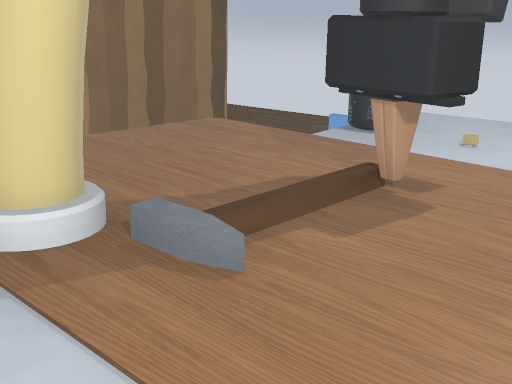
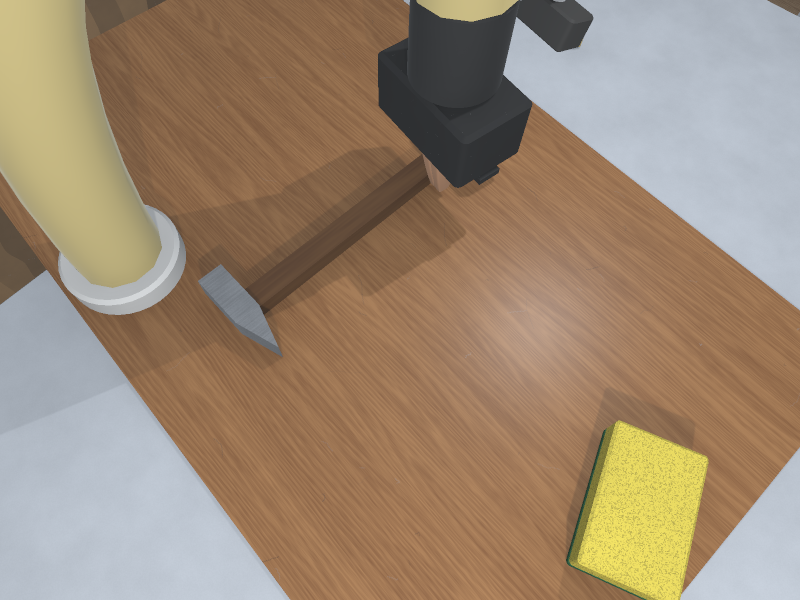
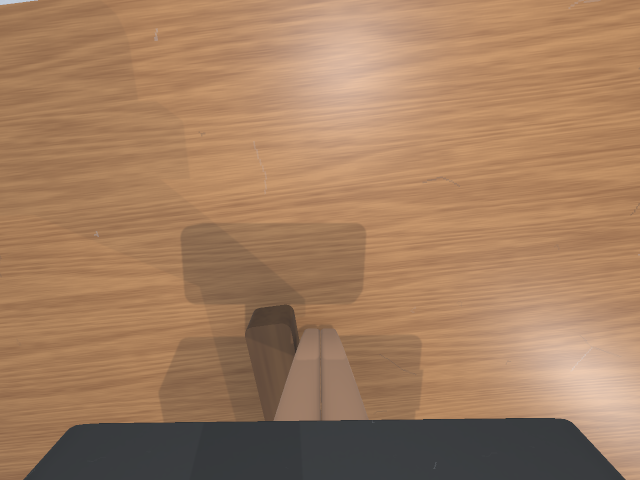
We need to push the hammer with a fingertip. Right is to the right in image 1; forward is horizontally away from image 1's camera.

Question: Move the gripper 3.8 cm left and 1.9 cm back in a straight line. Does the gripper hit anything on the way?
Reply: Yes.
